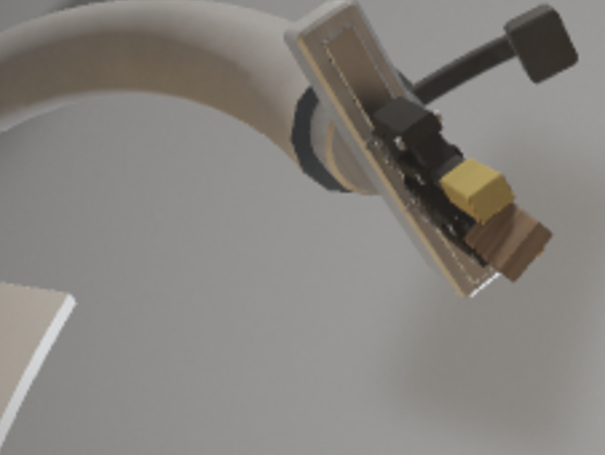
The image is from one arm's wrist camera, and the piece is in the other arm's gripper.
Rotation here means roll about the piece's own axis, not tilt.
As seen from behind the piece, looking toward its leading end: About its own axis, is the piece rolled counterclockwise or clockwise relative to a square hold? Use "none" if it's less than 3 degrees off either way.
clockwise
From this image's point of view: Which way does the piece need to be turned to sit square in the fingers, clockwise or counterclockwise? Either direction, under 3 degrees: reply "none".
clockwise
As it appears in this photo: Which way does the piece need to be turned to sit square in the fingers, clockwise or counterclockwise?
clockwise
